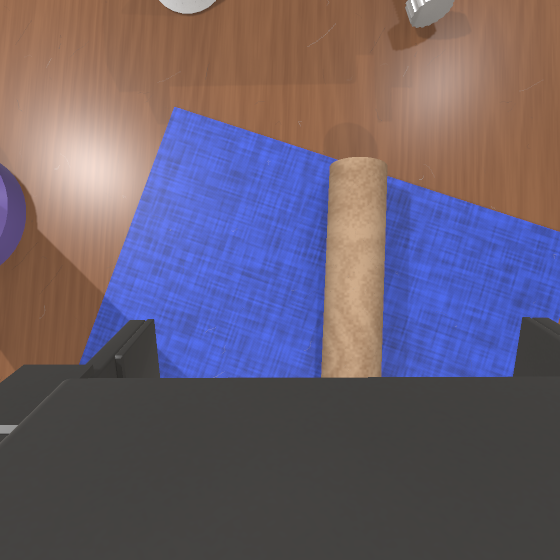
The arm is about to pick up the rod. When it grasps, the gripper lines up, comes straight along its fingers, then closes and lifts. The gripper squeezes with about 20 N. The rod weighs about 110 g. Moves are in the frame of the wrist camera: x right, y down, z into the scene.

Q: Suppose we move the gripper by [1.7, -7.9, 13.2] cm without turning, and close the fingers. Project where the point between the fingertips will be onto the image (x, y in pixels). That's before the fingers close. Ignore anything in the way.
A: [335, 186]

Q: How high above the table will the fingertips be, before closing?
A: 2.4 cm

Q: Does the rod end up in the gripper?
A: Yes.
